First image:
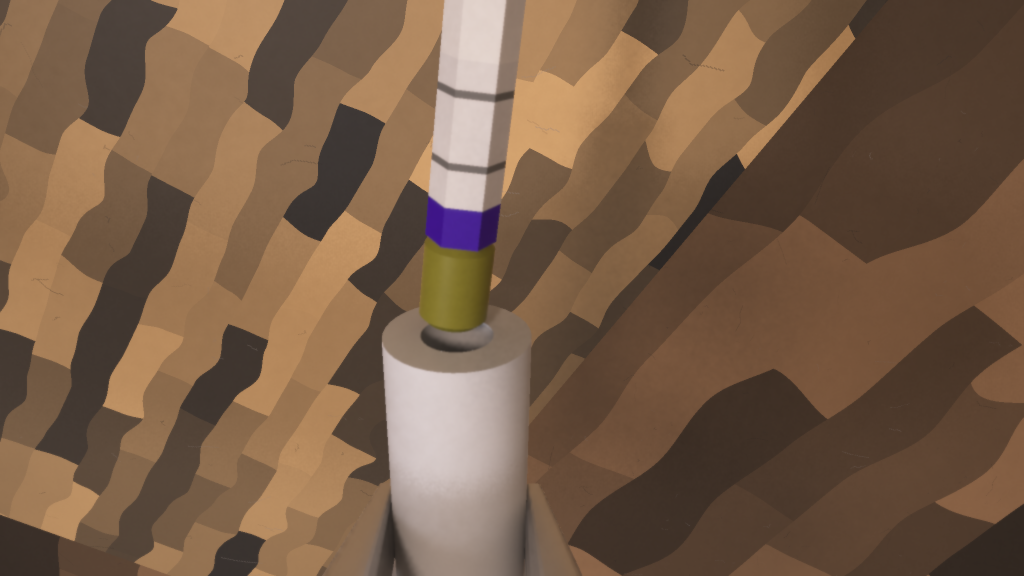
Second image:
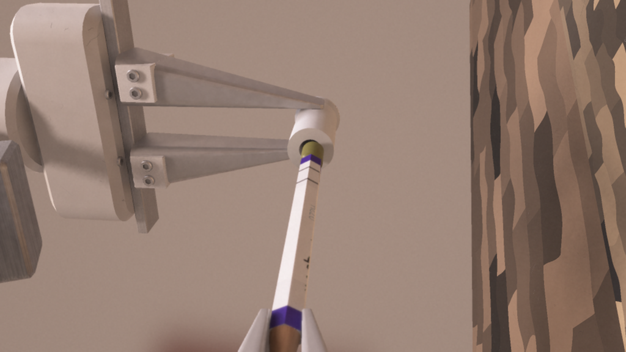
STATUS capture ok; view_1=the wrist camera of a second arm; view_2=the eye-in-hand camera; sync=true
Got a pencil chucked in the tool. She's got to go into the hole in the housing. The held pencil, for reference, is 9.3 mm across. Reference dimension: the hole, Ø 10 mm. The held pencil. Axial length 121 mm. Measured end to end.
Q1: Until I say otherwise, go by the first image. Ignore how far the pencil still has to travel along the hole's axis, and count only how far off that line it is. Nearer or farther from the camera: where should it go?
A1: nearer

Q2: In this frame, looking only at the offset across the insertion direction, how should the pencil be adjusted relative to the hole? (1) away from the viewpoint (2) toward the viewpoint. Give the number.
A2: 2

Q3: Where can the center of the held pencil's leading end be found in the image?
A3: x=452, y=319

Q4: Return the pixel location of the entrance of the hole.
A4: x=457, y=334

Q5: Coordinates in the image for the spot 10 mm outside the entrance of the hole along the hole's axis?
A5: x=456, y=267

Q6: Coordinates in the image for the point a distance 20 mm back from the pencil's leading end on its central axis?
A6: x=466, y=179

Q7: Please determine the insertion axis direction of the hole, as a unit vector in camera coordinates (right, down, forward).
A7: [-0.02, 0.91, 0.42]

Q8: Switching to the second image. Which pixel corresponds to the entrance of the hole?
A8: x=310, y=150

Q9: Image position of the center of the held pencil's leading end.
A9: x=313, y=150

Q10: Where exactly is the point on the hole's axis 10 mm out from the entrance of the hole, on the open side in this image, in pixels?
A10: x=308, y=159

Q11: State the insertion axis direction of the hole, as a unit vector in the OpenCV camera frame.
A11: [0.08, -0.42, 0.91]

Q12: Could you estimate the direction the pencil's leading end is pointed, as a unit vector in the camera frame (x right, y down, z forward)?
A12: [0.07, -0.51, 0.86]

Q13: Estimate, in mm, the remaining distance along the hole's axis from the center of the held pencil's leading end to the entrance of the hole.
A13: 2 mm

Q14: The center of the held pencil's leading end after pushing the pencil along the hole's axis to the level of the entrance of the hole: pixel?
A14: x=313, y=148

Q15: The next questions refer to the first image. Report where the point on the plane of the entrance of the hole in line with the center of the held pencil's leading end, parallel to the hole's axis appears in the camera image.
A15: x=452, y=329
